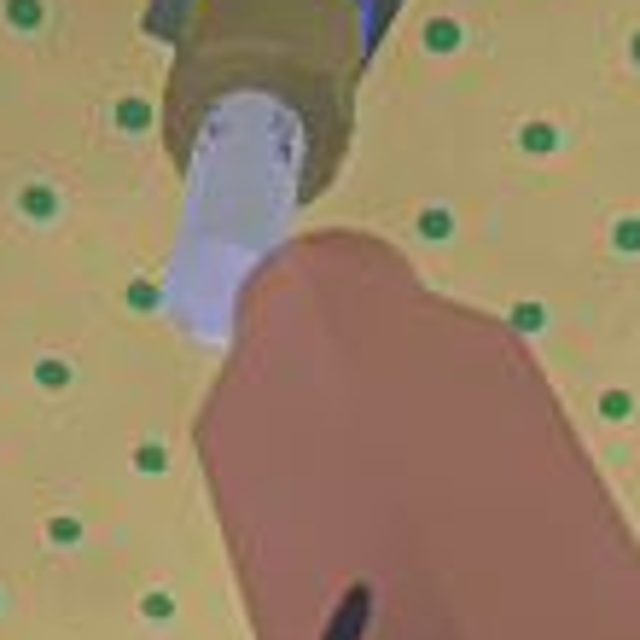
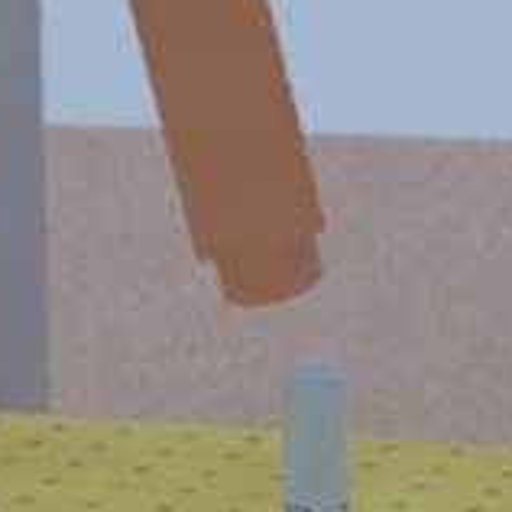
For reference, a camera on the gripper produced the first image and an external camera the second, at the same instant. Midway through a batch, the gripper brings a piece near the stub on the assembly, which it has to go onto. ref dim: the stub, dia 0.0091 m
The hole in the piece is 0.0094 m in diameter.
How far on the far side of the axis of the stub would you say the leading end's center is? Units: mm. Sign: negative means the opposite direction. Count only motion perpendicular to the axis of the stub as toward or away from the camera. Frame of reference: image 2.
-10.2
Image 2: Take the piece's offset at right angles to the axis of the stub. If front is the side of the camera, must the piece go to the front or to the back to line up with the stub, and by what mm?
To the back, 10.2 mm.
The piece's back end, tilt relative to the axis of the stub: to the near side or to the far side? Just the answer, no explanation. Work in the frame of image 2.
Near side
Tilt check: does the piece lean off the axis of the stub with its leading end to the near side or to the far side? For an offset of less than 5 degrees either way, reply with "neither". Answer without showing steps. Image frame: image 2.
Far side
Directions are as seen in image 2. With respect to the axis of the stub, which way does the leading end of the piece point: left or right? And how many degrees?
13 degrees right
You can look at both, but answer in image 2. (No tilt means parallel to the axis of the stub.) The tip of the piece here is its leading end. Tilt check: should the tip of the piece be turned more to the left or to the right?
left
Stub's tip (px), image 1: [217, 303]
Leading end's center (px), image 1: [329, 319]
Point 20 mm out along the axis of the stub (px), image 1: [187, 443]
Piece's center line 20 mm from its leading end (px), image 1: [391, 463]
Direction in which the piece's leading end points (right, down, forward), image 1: [-0.27, -0.60, 0.75]
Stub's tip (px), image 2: [313, 361]
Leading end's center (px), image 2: [274, 284]
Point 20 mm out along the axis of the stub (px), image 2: [311, 219]
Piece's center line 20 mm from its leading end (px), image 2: [238, 148]
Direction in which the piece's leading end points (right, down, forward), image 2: [0.25, 0.94, 0.23]
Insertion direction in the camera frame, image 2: [0.02, 1.00, 0.09]
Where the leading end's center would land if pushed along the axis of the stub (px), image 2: [275, 378]
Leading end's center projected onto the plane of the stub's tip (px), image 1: [341, 233]
